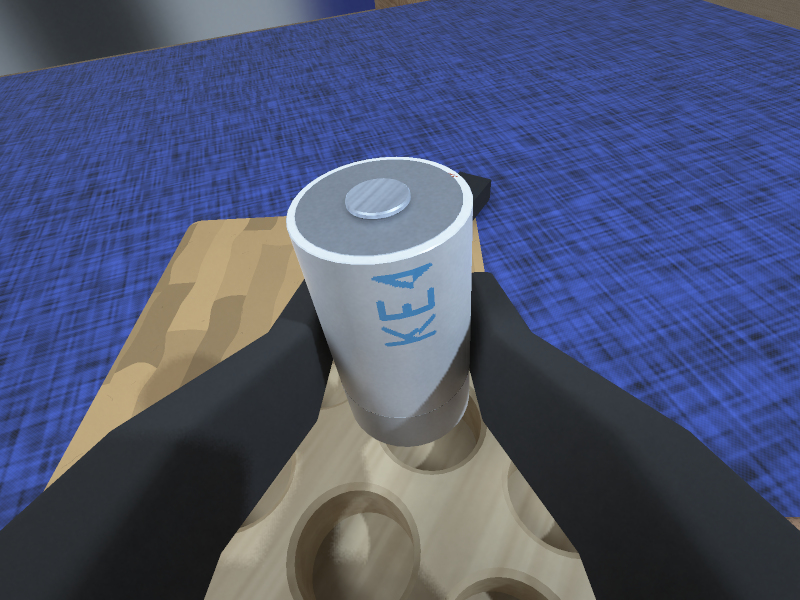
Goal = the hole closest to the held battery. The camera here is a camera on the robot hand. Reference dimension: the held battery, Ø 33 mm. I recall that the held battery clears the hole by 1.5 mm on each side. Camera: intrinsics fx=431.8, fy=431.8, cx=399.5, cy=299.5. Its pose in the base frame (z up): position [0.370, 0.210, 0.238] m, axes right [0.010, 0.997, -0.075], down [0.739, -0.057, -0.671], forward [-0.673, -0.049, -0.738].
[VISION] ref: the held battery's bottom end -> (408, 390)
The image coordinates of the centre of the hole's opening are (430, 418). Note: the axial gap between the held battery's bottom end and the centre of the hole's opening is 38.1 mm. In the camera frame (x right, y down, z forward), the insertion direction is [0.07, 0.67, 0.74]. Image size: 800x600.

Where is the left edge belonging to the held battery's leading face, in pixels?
(350, 395)
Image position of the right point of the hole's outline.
(480, 414)
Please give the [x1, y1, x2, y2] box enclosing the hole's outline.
[380, 375, 481, 468]
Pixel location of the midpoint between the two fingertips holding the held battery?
(399, 312)
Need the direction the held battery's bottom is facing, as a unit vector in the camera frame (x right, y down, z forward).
[0.10, 0.70, 0.71]
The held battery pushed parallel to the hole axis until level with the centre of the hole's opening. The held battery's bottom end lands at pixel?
(415, 448)
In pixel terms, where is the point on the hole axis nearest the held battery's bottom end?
(427, 357)
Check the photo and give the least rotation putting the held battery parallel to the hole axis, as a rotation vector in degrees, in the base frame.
[-2, 2, 0]
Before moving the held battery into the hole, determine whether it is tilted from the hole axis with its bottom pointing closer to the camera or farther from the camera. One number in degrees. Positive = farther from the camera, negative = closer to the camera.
-2
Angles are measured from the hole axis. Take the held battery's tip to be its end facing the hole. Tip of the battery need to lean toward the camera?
No
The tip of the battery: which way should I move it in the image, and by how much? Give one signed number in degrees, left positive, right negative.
2°
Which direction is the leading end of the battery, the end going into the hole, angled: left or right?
right
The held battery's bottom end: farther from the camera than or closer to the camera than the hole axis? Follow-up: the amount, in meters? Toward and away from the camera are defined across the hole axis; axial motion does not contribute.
Closer, 0.0106 m
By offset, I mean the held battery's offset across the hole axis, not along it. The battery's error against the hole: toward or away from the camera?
Toward
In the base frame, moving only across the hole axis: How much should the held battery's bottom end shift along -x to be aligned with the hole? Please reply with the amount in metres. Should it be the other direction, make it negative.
0.0108
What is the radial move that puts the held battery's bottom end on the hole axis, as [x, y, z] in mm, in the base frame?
[-10.8, 5.7, 0.0]
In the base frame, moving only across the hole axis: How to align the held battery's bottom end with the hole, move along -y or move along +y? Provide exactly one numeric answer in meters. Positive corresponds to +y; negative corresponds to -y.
0.0057
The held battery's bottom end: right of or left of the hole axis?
Left
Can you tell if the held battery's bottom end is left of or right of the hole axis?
Left
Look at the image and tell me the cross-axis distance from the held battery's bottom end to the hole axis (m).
0.0122 m
